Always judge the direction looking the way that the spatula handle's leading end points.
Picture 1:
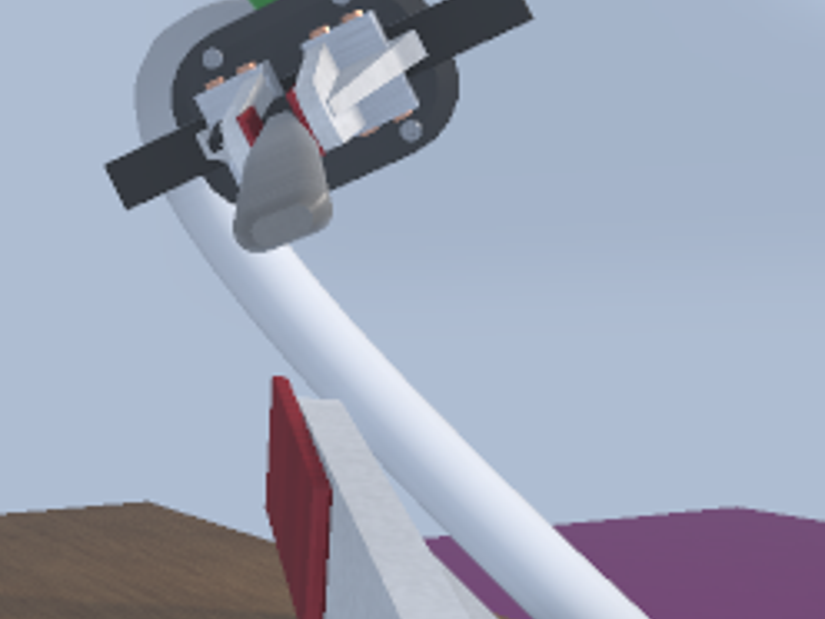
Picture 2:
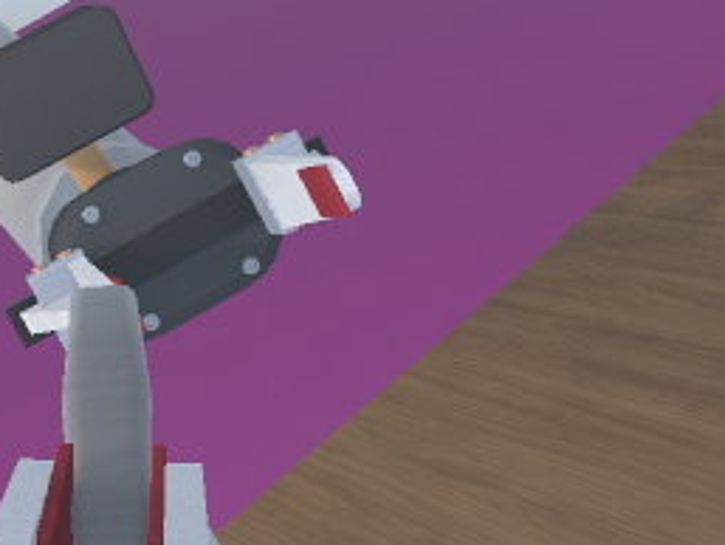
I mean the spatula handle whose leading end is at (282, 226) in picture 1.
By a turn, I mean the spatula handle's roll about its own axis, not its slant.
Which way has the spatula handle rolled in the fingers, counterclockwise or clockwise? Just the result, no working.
counterclockwise
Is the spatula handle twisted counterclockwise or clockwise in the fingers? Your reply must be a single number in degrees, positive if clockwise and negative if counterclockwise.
-4
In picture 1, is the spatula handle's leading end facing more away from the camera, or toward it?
toward
